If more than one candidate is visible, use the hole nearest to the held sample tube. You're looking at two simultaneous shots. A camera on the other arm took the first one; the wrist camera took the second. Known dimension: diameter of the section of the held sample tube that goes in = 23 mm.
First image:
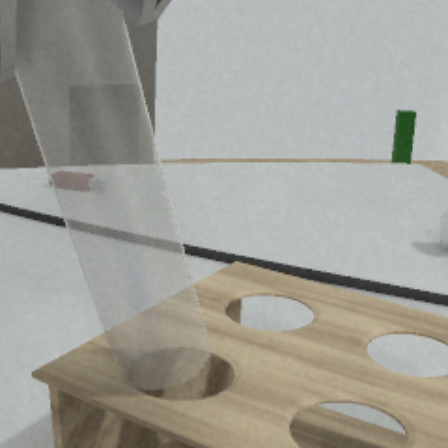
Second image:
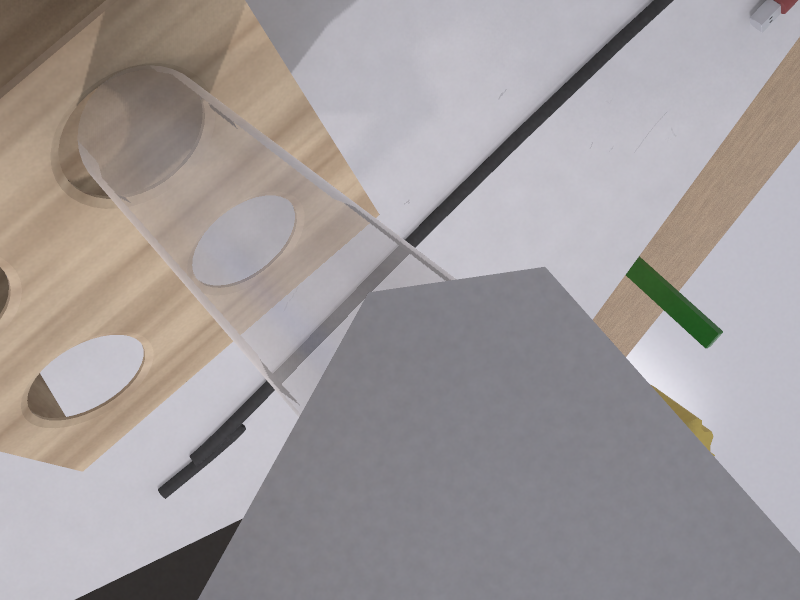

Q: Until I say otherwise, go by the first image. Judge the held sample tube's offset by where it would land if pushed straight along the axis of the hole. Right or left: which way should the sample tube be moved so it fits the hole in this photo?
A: right
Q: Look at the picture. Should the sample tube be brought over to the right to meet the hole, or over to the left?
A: right
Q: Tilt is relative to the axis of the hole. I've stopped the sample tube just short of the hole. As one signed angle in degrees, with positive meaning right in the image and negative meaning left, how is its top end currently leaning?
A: -14°
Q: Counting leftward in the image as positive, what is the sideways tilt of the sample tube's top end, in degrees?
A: 14°
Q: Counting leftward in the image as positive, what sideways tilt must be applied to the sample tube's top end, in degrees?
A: -14°
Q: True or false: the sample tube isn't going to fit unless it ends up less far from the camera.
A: False
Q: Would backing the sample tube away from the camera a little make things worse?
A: No
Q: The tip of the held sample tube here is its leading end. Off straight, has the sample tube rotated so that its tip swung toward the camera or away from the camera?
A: Away from the camera
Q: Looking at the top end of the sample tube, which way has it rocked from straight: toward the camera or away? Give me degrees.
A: Toward the camera, 11°
